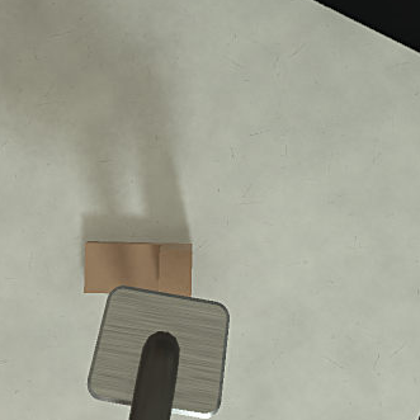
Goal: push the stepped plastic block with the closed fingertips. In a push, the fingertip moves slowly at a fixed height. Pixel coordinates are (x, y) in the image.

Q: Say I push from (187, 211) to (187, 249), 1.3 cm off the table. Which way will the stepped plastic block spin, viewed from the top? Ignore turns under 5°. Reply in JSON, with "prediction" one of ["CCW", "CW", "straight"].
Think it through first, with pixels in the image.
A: In the image, it goes mostly down.
The center of mass is at (153, 270).
The push's line passes right of the center of mass.
Pushing down, right of the center of mass, turns it clockwise.
Answer: {"prediction": "CW"}
